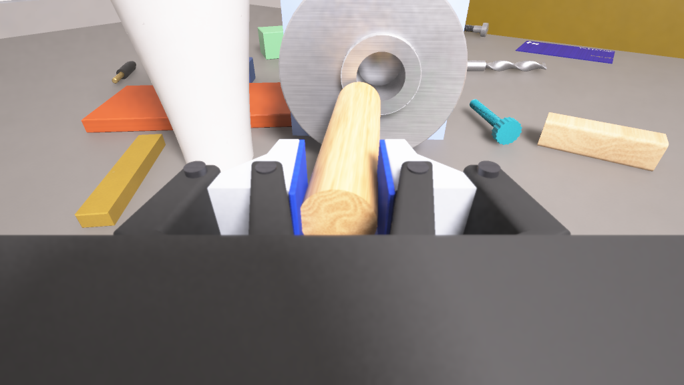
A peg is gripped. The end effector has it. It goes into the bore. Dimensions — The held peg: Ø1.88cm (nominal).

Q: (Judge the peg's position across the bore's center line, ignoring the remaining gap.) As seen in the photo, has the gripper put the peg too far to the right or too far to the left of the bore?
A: It has put it too far to the left.

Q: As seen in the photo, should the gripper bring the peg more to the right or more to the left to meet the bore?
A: It should bring it more to the right.

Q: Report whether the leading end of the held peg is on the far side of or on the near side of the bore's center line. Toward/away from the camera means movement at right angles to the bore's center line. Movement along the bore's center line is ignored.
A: far side

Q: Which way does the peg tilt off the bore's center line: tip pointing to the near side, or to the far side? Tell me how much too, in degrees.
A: 2° to the far side

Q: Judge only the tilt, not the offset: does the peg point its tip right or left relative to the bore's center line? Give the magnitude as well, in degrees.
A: 2° right
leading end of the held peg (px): (358, 103)
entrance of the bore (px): (380, 77)
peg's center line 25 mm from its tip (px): (354, 126)
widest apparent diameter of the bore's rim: 50 px
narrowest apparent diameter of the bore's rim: 48 px
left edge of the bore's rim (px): (356, 78)
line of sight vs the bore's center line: 17°
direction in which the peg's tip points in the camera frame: [0.10, -0.55, 0.83]
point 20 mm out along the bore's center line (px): (382, 93)
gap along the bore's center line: 3 mm
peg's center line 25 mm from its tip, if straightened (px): (357, 128)
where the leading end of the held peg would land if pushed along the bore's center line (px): (358, 101)
